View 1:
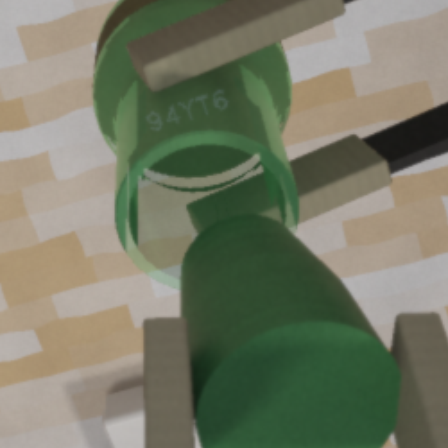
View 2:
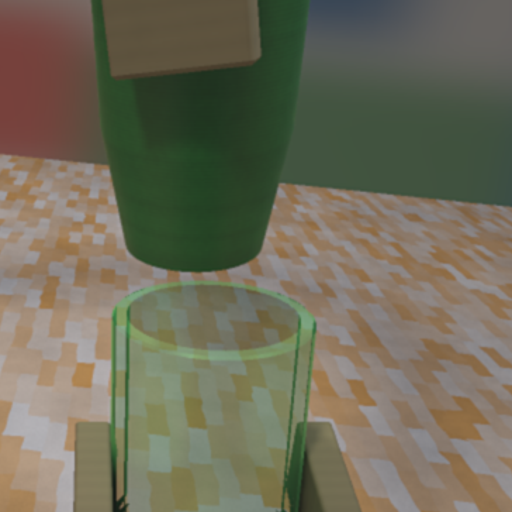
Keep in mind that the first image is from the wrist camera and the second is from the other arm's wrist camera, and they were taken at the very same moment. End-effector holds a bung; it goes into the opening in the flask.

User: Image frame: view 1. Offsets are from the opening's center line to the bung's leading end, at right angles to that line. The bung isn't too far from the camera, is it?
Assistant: Yes, it is.
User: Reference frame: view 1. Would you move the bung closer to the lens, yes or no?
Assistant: Yes
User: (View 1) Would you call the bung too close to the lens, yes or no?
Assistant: No
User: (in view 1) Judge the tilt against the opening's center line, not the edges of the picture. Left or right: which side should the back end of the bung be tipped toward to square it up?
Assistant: Left
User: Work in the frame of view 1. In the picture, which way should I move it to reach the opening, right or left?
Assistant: left
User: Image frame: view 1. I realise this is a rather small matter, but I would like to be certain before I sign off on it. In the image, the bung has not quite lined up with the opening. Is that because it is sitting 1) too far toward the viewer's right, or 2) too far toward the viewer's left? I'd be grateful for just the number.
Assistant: 1
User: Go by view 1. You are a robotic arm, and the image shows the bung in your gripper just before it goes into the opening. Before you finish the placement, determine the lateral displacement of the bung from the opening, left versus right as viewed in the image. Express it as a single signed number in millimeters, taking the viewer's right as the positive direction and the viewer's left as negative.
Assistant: +4.2 mm
